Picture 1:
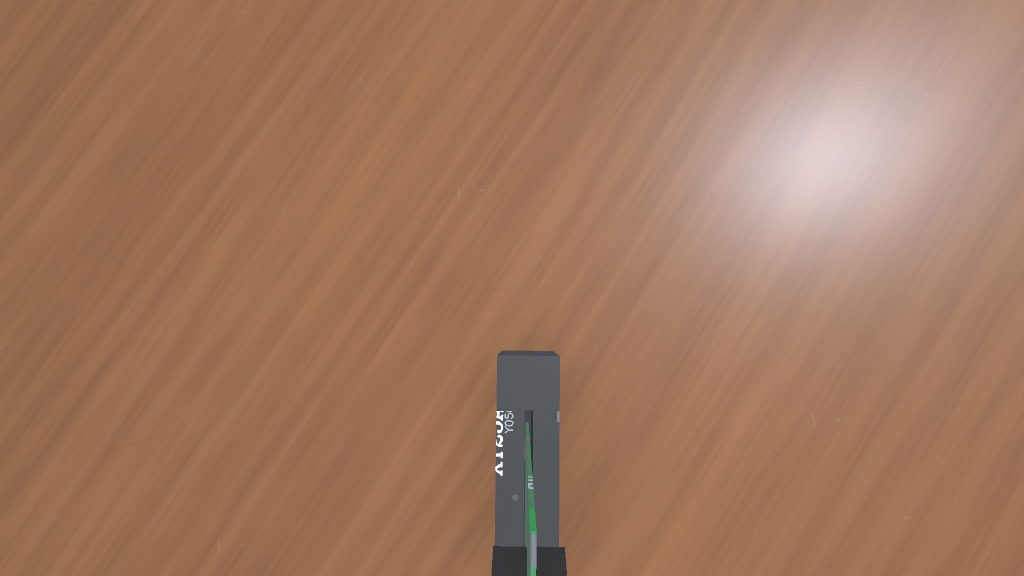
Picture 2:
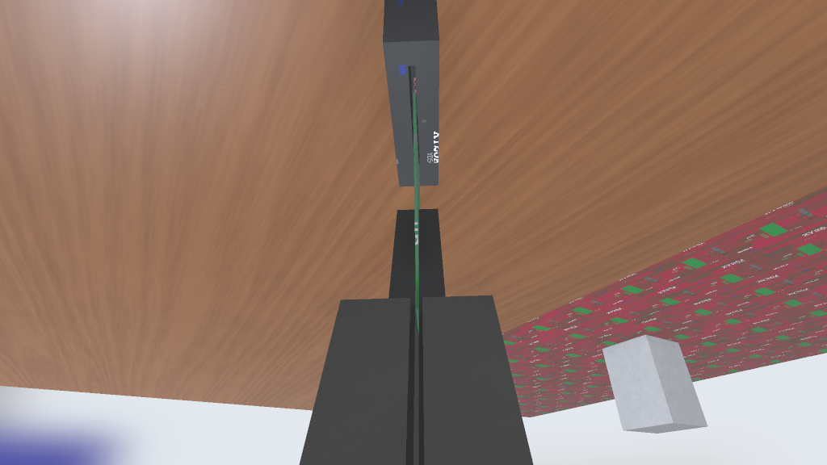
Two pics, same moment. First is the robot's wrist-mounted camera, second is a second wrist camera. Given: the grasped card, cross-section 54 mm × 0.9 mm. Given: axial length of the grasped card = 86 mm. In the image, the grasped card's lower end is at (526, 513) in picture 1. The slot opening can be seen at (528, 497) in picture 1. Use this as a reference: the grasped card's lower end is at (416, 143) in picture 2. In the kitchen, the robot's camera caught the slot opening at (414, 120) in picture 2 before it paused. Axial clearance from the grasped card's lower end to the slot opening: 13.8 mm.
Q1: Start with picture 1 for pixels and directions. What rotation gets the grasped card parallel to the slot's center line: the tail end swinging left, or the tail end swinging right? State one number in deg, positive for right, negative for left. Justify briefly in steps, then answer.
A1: Leading end at (526, 513)
30 mm back along its center line: (527, 557)
If it were straight, that would be at (527, 557)
The difference has a component of 0.0 px right
At about 4.14 px/mm, that's 0.0 / 4.14 = 0.0 mm
Its tail end leans asin(0.0 / 30) = 0° that way
So: 0
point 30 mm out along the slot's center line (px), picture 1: (529, 533)
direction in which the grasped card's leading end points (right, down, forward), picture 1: [0.01, 0.07, 1.00]
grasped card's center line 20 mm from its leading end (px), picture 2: (417, 179)
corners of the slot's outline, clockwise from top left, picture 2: (407, 66), (415, 65), (419, 163), (414, 163)
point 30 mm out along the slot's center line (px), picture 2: (415, 173)
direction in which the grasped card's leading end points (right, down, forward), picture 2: [-0.02, -0.85, 0.53]
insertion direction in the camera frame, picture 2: [-0.02, -0.85, 0.53]
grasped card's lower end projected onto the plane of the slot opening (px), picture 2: (416, 120)
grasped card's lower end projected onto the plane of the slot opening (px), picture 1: (525, 498)
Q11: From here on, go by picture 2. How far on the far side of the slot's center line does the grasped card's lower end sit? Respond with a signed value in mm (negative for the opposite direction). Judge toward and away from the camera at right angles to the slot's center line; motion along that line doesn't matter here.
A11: -0.4
